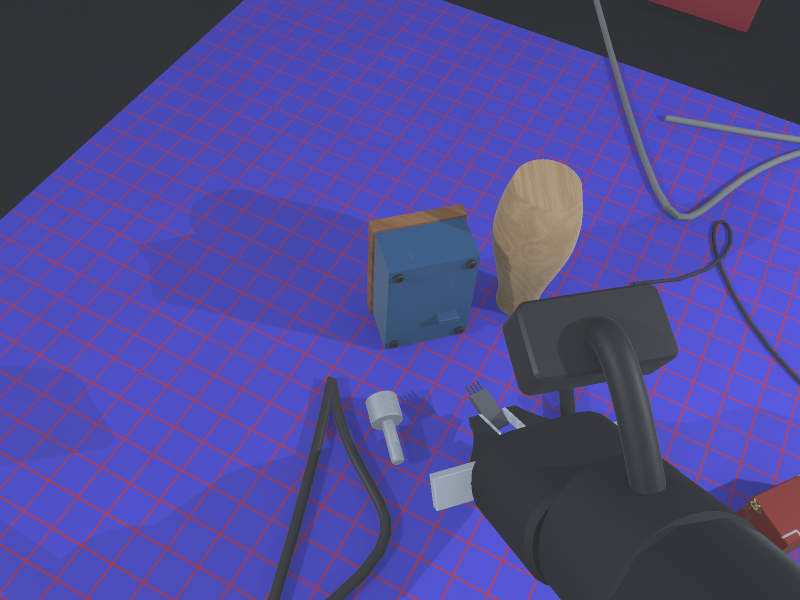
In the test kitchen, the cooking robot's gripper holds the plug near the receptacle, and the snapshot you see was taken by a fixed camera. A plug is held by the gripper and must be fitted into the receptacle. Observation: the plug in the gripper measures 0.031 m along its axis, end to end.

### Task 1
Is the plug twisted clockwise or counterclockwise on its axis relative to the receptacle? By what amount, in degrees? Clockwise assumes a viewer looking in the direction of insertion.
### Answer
Hard to tell from this view: probably between 26.0 degrees clockwise and 6.0 degrees counterclockwise. A closer look or another angle would help.
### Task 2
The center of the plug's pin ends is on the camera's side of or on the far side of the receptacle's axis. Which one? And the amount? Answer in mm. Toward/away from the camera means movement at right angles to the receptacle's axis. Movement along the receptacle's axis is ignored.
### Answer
3 mm to the far side
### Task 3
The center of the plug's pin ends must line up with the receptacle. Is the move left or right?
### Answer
right
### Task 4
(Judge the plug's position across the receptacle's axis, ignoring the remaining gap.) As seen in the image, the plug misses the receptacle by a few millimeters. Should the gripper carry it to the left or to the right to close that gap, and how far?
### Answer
To the right, 1 mm
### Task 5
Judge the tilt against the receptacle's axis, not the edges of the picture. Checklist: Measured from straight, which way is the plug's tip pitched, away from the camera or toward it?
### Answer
The tip is pitched 8.4° toward the camera.
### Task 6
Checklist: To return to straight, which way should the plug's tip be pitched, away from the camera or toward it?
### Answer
The tip should be pitched 8.4° away from the camera.
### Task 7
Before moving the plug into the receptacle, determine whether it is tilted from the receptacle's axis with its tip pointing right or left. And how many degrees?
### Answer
12.9 degrees left
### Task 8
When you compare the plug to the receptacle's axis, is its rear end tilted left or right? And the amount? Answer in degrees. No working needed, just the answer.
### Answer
12.9 degrees right
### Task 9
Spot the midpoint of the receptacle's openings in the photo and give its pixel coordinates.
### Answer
[449, 321]
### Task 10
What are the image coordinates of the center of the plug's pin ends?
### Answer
[471, 384]
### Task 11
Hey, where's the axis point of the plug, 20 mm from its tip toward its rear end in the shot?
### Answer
[490, 411]
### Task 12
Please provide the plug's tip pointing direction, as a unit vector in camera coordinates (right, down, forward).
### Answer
[-0.50, -0.75, 0.43]
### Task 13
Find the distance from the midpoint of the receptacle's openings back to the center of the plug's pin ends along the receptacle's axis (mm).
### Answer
43
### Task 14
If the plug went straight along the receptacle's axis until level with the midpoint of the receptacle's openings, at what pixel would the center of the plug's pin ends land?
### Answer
[448, 324]
